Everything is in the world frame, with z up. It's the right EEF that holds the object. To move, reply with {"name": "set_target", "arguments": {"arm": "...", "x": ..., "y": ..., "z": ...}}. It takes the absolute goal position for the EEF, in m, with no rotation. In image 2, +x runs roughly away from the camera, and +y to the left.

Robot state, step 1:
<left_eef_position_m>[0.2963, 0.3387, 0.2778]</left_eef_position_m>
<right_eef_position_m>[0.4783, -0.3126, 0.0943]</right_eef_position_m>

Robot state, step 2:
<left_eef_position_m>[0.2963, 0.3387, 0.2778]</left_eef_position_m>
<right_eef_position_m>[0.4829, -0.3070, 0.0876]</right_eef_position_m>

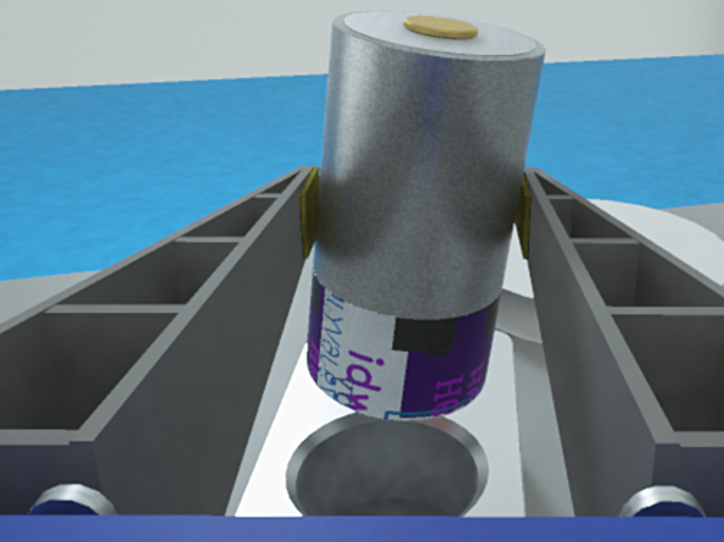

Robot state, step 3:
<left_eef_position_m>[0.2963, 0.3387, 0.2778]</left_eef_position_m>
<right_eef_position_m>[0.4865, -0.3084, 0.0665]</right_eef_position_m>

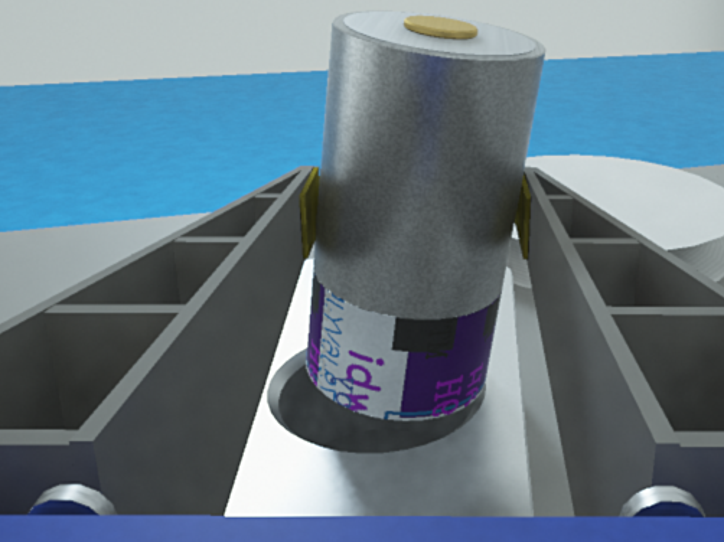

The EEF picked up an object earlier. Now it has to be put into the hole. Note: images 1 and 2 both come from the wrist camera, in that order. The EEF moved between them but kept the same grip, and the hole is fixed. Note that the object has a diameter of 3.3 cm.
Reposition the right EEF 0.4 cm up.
{"name": "set_target", "arguments": {"arm": "right", "x": 0.4865, "y": -0.3084, "z": 0.0705}}
